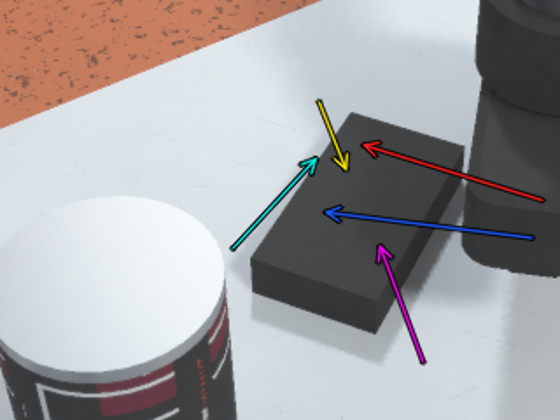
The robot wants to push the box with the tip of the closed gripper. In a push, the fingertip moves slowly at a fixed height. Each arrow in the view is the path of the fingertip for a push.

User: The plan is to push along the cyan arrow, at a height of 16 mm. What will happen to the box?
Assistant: It slides along with almost no turn.
